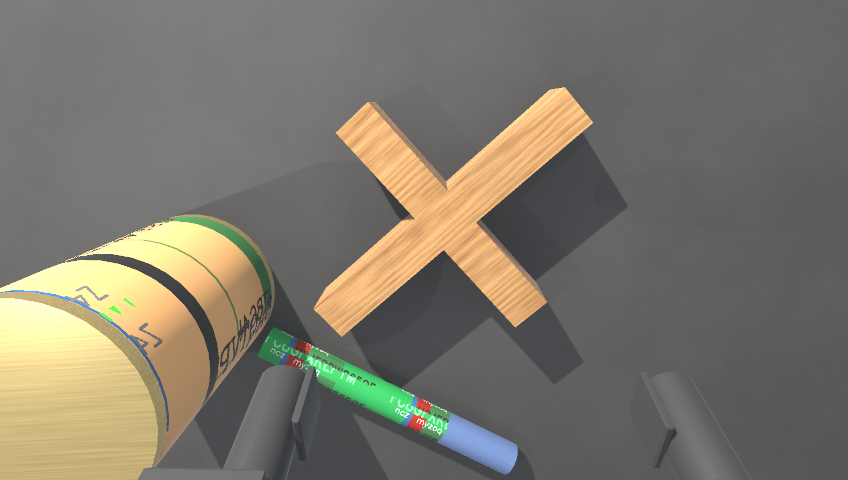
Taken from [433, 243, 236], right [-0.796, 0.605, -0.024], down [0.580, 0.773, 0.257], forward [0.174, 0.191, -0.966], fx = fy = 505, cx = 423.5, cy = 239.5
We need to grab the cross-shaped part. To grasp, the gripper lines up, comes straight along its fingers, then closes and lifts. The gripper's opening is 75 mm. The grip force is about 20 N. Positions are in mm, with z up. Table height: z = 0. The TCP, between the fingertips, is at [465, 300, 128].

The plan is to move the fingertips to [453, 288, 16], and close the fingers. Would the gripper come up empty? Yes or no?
No

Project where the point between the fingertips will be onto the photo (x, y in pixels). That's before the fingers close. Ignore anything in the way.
[460, 218]

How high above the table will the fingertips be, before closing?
16 mm
